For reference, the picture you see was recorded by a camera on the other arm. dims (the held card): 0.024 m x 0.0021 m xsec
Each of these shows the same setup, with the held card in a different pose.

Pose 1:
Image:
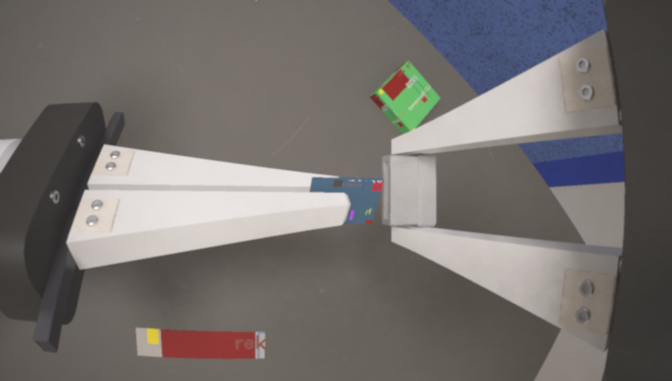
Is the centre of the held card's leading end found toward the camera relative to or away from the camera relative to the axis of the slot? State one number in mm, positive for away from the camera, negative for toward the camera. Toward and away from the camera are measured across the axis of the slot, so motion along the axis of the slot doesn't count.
+1.6
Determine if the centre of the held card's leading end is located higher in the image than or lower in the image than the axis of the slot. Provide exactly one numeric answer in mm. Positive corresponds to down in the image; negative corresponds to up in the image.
+5.0
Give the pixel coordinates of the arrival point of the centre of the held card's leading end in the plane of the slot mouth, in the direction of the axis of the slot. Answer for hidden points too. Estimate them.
(384, 201)
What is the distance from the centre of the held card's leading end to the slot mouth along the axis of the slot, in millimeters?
3.9 mm

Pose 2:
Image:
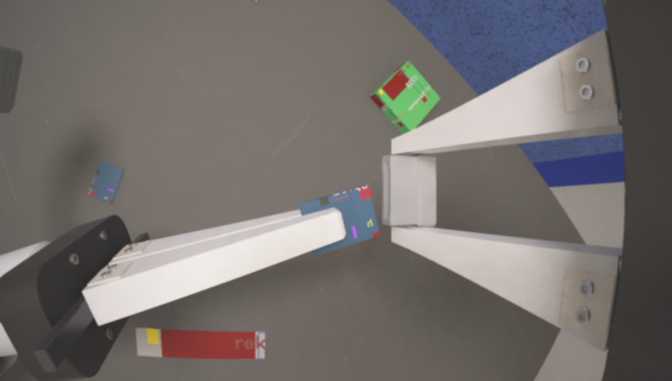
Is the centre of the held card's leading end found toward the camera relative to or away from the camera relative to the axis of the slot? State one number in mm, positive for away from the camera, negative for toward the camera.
+0.8
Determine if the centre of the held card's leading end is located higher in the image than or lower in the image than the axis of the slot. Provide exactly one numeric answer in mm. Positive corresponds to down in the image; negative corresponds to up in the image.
+9.0
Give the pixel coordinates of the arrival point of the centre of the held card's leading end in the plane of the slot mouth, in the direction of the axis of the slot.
(385, 210)
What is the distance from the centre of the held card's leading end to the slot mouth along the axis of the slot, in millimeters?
5.9 mm

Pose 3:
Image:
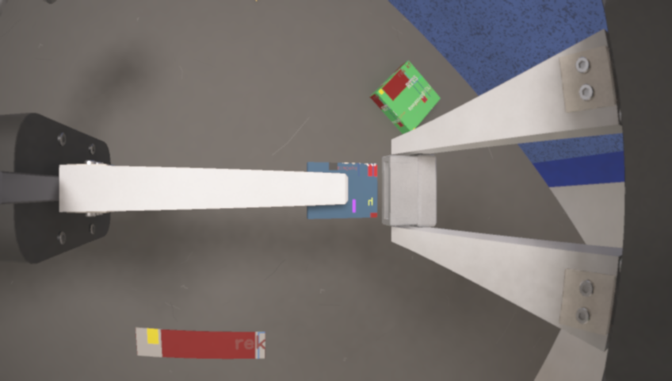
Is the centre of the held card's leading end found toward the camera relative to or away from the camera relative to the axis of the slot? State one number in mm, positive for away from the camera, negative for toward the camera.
0.0
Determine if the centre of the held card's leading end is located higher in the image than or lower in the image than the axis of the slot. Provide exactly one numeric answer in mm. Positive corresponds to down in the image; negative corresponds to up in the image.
0.0
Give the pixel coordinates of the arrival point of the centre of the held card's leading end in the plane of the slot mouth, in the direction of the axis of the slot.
(386, 190)
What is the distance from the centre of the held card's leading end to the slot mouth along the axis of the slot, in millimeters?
4.8 mm

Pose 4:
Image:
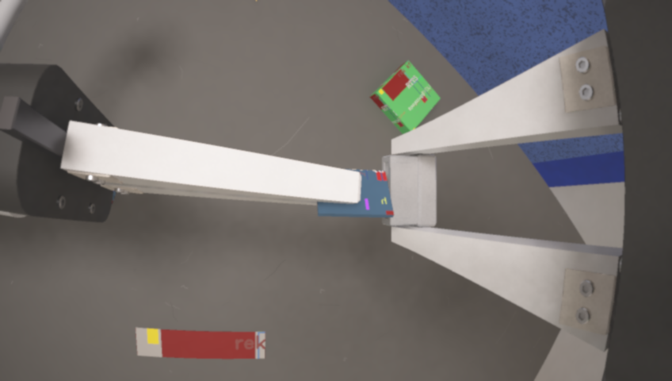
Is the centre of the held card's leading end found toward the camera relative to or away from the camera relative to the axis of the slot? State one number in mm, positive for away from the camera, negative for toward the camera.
-6.0
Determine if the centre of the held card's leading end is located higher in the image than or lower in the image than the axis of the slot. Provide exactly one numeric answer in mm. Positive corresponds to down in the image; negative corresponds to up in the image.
+1.3
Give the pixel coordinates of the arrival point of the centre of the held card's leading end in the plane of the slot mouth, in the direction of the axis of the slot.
(392, 193)
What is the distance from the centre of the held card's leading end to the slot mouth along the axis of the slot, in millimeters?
1.5 mm

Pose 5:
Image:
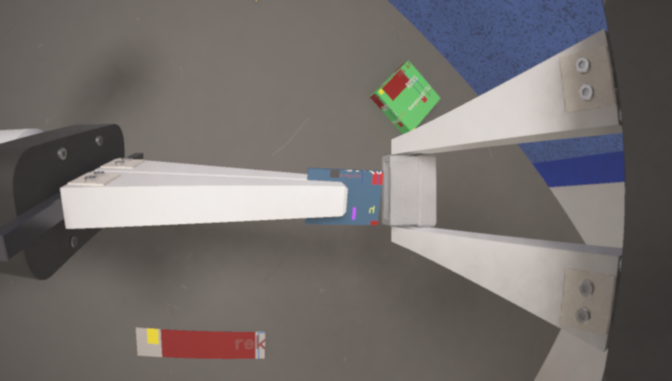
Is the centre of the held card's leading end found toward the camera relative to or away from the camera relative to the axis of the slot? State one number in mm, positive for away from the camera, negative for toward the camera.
-6.5
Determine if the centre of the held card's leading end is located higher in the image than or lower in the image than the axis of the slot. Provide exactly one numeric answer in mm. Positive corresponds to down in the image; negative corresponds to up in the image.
+3.4
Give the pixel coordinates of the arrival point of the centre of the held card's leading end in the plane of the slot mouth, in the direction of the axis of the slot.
(392, 198)
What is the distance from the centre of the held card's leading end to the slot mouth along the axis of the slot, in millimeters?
6.0 mm

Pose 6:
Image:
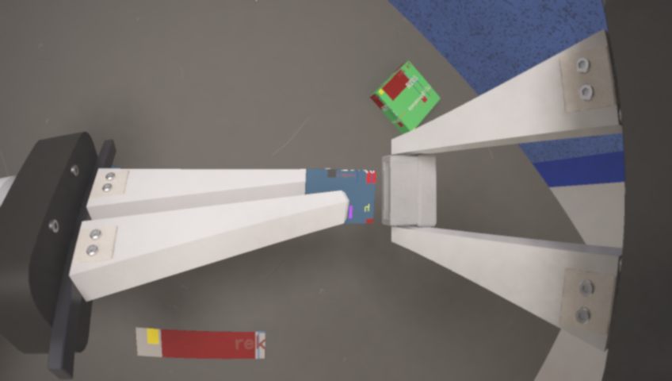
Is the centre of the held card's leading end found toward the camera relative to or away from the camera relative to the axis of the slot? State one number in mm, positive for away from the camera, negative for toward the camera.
+1.8
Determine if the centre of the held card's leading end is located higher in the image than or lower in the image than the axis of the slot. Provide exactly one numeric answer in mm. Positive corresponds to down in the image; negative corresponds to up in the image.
+2.8
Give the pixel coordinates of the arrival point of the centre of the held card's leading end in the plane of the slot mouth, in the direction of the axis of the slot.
(384, 196)
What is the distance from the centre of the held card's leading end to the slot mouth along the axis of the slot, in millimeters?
5.3 mm

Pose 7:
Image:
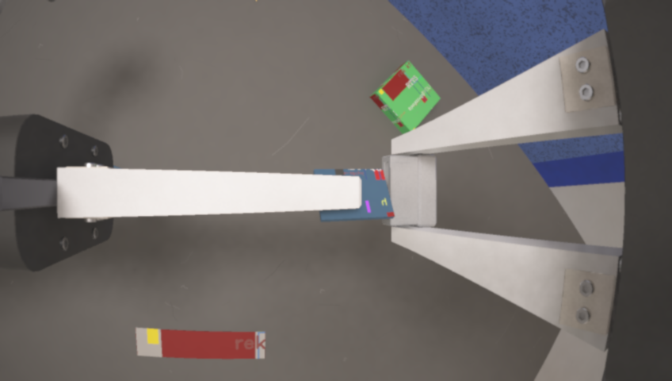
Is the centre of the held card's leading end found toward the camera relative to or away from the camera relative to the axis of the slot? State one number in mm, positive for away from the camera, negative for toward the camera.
-5.5
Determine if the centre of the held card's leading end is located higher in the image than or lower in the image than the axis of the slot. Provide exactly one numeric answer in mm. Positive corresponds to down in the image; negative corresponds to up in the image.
+1.1
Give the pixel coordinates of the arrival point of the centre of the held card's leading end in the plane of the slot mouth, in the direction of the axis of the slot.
(391, 192)
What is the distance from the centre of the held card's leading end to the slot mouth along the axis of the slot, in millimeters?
1.7 mm
